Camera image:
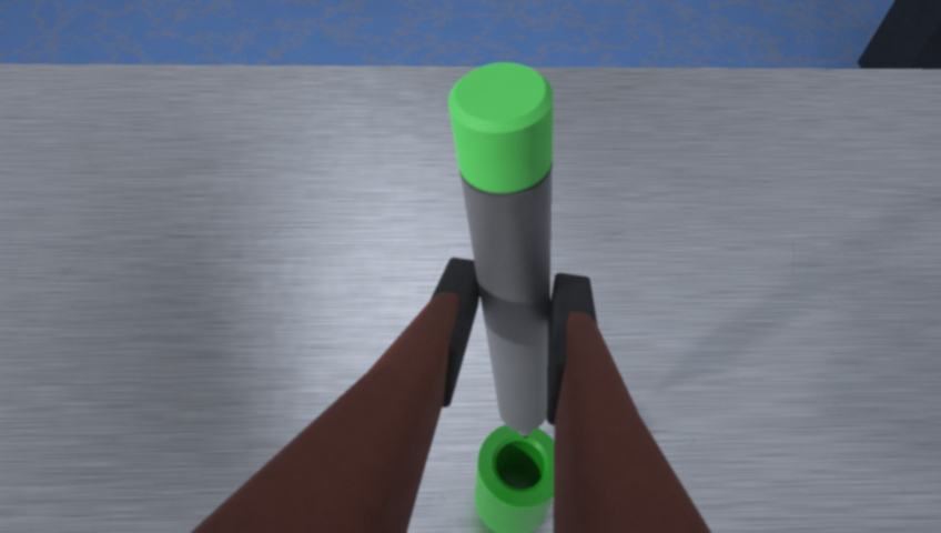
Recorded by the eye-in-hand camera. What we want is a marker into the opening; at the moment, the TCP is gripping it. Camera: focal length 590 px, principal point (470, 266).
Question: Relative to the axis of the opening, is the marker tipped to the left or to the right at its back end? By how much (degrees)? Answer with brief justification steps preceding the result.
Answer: Leading end at (525, 436)
50 mm back along its center line: (520, 361)
If it were straight, that would be at (546, 353)
The difference has a component of 23.3 px to the left
At about 4.34 px/mm, that's 23.3 / 4.34 = 5.4 mm
Its back end leans asin(5.4 / 50) = 6° that way, so its leading end points to the right
Answer: left, 6°

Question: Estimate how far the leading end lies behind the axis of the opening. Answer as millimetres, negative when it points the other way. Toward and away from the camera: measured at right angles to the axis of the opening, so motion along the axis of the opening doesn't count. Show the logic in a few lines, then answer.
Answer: Leading end at (525, 436), opening at (520, 463)
Gap along the axis ≈ 11.3 mm
Pushed straight in, it lands at (522, 450)
Its miss has a component of 13.0 px away from the viewer
Scale that way ≈ 3.1 px/mm
Offset = 13.0 / 3.1 = 4.2 mm
Answer: 4.2

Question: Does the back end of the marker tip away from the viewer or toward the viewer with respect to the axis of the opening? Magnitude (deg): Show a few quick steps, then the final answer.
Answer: If it were straight, the marker would be seen about 23° from end-on
It's seen about 19° from end-on
Its back end leans 23 - 19 = 4° toward the viewer, so its leading end points away from the viewer
Answer: toward, 4°
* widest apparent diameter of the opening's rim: 50 px
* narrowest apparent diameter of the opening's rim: 47 px
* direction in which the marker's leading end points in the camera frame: [0.10, 0.58, 0.81]
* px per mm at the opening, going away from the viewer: 3.1
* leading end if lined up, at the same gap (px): (523, 449)
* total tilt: 7°
